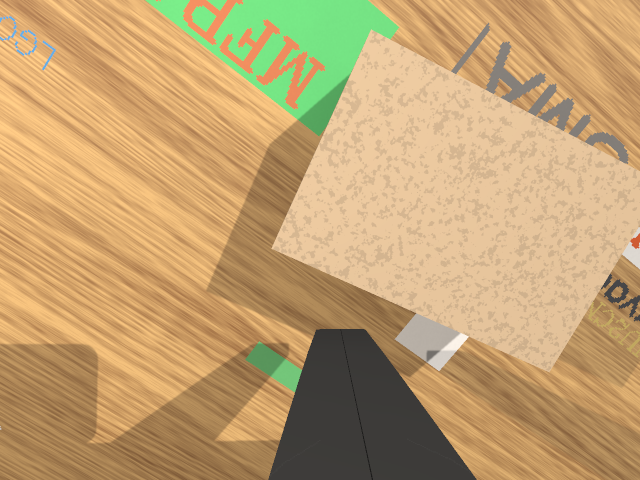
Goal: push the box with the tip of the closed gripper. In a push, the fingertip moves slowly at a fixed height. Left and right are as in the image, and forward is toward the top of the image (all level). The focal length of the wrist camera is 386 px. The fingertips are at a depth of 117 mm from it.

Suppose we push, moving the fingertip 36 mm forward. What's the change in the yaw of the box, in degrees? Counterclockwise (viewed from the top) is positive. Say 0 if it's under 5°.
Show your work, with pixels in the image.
The push goes from (340, 334) to (342, 217).
In the image, it goes mostly up.
The center of mass is at (440, 207). Projected to the push's height, it's at (456, 212).
The push's line passes left of the center of mass.
Pushing up, left of the center of mass, turns it clockwise.
Answer: -21

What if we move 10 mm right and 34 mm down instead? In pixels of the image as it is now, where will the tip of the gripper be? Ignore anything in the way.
(358, 296)
